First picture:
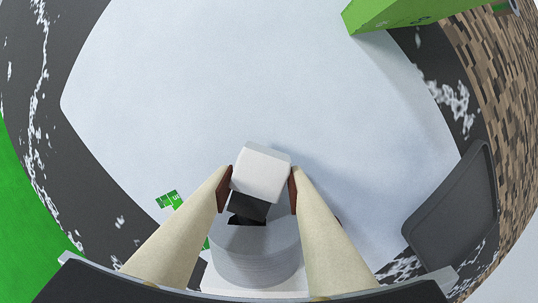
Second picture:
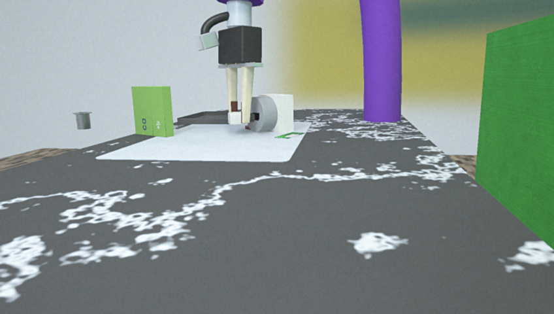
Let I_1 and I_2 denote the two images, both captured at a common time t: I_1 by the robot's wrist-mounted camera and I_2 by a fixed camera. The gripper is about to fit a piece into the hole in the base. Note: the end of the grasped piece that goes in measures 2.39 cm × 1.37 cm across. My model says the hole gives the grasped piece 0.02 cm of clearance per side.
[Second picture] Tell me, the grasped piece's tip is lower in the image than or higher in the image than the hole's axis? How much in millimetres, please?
0.9 mm lower
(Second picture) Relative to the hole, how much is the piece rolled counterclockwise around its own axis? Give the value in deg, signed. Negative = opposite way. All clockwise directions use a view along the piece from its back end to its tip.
0
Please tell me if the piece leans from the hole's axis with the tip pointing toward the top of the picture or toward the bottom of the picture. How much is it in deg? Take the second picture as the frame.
2° down
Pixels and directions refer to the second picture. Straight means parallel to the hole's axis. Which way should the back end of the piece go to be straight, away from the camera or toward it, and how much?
Toward the camera, 20 degrees.
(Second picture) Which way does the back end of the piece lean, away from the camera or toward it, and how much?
Away from the camera, 20 degrees.
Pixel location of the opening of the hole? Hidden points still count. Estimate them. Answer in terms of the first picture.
[247, 219]
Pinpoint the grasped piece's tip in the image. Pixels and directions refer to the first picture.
[246, 211]
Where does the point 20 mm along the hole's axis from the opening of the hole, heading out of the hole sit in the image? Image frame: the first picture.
[246, 191]
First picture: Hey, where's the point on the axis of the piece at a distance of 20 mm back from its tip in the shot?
[255, 184]
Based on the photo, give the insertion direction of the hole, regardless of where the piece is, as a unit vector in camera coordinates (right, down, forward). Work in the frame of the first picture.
[0.00, 0.96, 0.27]
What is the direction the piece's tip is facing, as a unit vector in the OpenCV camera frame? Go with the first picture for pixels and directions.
[-0.34, 0.91, 0.25]
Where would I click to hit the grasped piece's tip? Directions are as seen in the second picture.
[253, 117]
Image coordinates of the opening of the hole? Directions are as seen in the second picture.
[255, 116]
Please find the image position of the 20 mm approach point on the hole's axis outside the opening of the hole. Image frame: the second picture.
[245, 117]
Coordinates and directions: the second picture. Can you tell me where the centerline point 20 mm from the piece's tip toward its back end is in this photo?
[241, 117]
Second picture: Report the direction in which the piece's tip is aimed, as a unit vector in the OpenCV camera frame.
[0.97, -0.08, 0.25]
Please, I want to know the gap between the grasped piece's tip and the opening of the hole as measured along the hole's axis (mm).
5.5
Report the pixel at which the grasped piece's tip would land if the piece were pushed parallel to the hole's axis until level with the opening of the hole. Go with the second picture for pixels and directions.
[256, 117]
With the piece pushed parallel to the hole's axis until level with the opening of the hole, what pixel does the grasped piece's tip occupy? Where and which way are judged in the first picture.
[246, 218]
